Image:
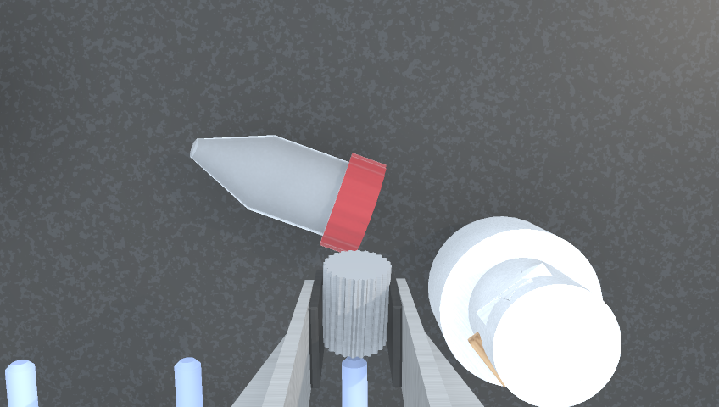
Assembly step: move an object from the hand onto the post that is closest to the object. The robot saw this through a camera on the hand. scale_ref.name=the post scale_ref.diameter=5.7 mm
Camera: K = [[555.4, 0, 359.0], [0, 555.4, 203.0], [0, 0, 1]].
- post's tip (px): [354, 357]
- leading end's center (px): [354, 338]
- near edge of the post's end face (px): [354, 360]
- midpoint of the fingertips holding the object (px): [355, 304]
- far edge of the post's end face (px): [354, 354]
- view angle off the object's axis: 56°
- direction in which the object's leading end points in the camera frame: [-0.04, 0.94, 0.34]
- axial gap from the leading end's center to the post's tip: 4.4 mm
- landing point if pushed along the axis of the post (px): [354, 357]
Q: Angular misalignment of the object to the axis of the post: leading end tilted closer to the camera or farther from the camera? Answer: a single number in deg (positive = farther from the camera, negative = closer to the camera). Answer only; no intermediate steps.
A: 13
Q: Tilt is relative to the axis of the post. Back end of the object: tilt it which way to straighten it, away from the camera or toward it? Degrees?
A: Away from the camera, 13°
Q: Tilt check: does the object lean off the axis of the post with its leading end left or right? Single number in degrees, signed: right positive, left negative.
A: -3
